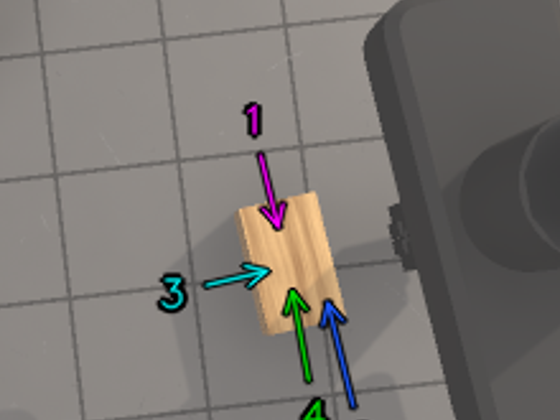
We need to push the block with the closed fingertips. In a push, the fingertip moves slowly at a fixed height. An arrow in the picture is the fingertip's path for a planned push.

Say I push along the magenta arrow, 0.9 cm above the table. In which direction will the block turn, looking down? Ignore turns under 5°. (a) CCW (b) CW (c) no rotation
c
